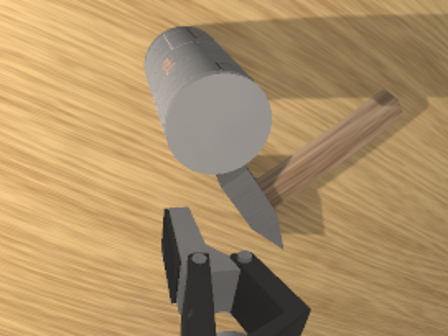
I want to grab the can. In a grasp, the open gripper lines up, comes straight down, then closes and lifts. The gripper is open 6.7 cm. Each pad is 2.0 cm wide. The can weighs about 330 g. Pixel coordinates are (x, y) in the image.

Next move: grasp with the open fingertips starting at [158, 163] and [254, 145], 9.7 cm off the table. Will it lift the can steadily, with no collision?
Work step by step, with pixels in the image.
Way in: clear.
The fingers overlap it by 2.5 cm from their tips.
They only catch its edge, so the first finger pushes it aside.
Answer: No.
